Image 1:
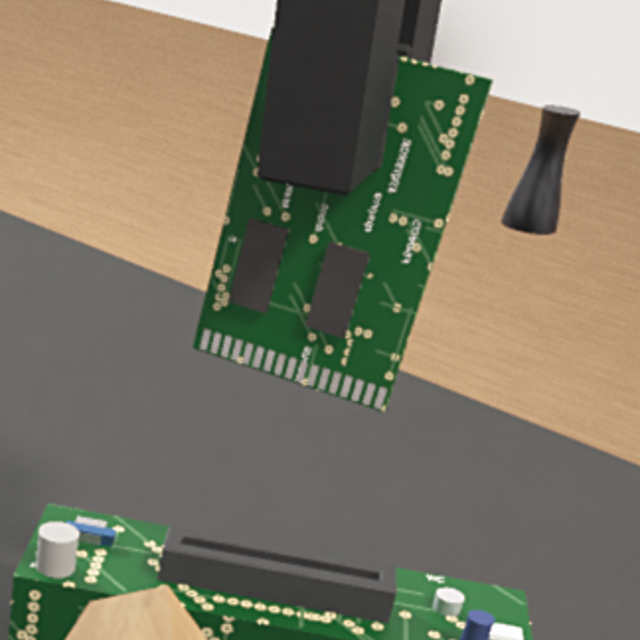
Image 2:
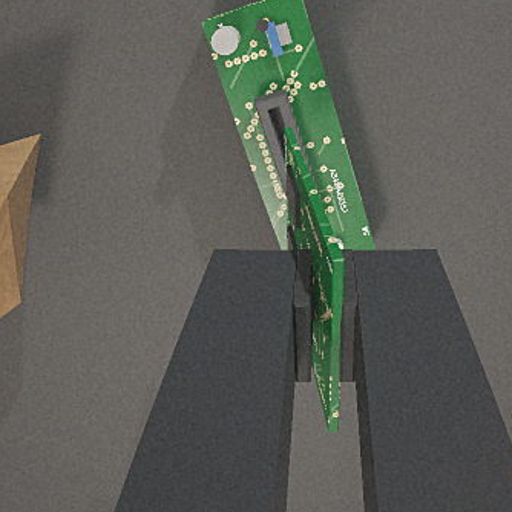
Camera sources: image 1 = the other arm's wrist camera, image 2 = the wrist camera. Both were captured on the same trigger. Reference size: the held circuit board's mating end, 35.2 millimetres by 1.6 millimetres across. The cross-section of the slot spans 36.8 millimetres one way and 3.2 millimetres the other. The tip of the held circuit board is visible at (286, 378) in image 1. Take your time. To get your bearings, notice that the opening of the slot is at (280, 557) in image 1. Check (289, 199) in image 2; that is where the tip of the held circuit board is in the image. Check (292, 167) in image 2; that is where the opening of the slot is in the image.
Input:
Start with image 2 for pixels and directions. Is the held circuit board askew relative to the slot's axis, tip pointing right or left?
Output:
left
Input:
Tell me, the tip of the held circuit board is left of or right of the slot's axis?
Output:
left
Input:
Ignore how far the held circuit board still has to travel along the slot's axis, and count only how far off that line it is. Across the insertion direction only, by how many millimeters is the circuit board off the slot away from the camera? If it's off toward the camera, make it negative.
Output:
-5.0 mm
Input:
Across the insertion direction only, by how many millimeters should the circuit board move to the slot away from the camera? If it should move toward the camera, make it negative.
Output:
+5.0 mm
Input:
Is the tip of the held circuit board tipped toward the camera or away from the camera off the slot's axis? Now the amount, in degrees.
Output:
toward, 3.2°
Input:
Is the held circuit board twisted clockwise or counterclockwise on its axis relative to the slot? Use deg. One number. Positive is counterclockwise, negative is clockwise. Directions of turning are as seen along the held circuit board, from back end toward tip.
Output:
-16.1
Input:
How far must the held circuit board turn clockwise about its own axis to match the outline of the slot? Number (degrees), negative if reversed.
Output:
-16.1
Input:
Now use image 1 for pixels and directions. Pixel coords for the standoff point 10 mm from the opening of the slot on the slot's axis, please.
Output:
(290, 509)
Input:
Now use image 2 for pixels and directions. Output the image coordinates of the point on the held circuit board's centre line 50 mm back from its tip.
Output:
(332, 346)
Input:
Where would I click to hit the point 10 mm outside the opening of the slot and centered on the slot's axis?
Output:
(293, 180)
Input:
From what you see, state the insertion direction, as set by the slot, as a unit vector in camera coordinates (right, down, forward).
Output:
[-0.08, -0.34, 0.94]
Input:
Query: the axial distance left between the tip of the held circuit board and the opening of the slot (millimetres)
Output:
34.6 mm
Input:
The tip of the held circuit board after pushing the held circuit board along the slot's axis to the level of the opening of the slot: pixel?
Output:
(287, 151)
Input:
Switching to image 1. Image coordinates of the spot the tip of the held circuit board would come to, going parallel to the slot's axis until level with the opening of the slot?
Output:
(252, 551)
